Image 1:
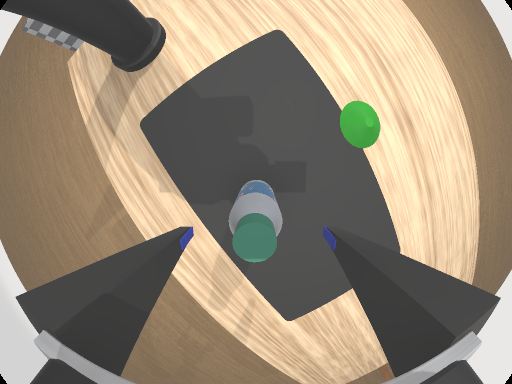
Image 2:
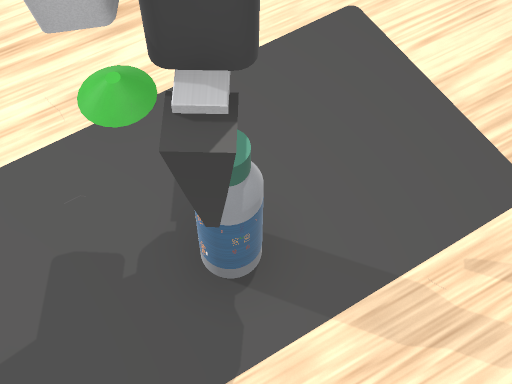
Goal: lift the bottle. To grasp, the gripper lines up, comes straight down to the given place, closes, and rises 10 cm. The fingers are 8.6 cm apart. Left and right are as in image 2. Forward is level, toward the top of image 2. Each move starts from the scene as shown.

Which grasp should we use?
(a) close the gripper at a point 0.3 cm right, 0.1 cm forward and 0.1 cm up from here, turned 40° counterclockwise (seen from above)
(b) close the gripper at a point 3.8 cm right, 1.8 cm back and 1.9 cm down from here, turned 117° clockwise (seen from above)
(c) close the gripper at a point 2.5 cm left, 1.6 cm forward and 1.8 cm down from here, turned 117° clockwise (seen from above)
(a)

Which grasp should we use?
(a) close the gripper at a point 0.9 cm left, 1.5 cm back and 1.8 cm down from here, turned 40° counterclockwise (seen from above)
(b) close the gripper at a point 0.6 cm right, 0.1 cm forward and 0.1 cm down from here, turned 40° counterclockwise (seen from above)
(b)

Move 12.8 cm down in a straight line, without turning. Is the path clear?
No

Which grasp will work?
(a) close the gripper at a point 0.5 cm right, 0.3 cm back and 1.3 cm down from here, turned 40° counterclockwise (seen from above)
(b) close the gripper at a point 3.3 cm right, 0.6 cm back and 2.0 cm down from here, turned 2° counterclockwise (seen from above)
(a)

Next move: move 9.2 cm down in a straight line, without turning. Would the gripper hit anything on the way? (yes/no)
no

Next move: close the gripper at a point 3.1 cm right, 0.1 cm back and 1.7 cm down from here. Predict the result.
The fingers miss it, and close on air.

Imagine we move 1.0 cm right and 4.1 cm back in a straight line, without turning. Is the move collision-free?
No.

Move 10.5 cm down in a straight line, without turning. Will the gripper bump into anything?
Yes
